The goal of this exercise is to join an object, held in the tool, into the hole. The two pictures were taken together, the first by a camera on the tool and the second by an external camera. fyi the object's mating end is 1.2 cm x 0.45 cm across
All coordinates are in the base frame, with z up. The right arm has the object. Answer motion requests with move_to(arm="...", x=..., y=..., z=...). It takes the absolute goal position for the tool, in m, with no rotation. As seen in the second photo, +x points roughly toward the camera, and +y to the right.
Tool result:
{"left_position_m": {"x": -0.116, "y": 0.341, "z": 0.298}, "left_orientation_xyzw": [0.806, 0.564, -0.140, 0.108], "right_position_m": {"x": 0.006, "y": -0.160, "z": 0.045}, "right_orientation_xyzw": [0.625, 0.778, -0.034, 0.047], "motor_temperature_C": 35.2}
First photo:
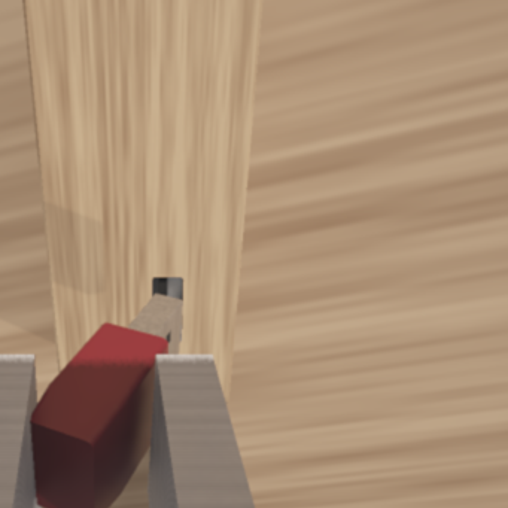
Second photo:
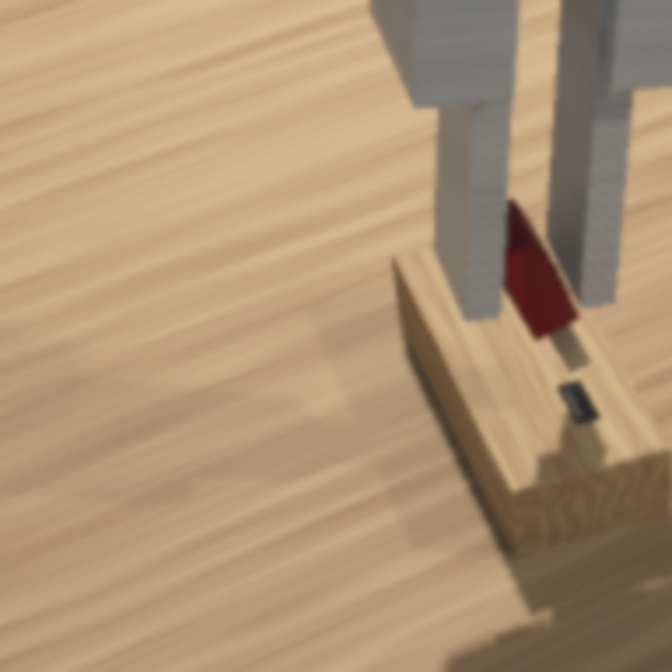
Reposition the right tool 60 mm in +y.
move_to(arm="right", x=0.006, y=-0.100, z=0.045)
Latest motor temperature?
35.2 C
